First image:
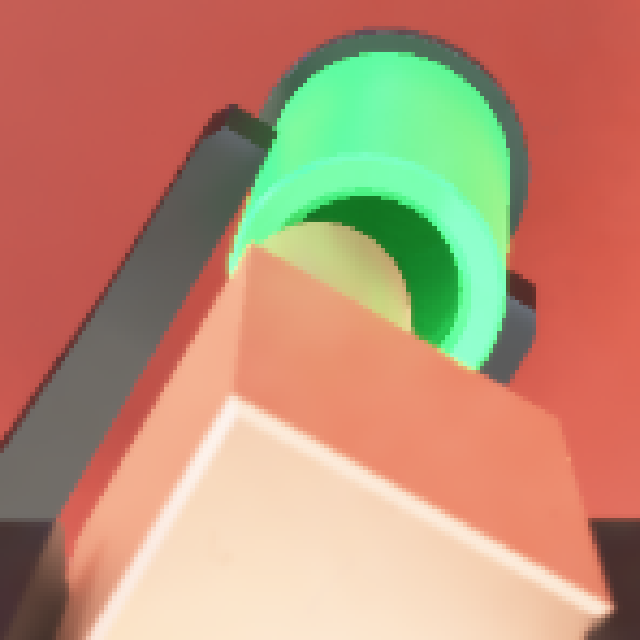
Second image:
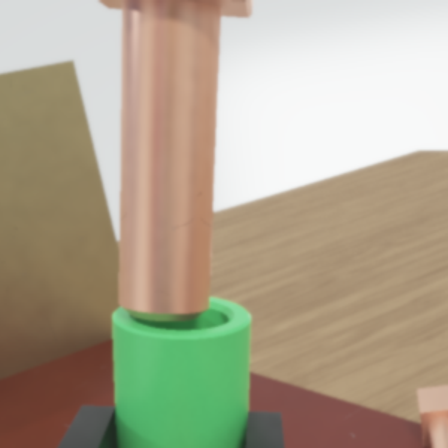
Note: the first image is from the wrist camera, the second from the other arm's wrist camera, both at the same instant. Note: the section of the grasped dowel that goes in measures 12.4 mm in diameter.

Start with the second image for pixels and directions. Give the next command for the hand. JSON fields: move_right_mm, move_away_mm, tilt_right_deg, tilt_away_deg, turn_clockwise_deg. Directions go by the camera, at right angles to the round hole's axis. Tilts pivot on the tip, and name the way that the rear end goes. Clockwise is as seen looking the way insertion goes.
{"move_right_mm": 2.5, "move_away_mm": 2.2, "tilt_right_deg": -2, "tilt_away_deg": -6, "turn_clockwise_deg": 0}
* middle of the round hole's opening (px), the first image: (366, 290)
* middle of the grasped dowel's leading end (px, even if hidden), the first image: (320, 306)
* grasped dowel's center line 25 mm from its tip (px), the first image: (319, 406)
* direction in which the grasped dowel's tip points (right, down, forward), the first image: [-0.10, -0.35, 0.93]
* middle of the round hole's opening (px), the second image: (182, 313)
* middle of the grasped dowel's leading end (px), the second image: (164, 313)
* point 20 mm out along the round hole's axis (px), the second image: (181, 167)
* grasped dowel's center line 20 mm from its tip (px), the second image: (168, 163)
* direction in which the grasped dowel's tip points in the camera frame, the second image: [-0.06, 0.95, 0.32]
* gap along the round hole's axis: 0.7 mm
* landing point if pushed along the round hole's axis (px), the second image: (164, 318)
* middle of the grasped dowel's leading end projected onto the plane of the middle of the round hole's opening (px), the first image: (321, 302)
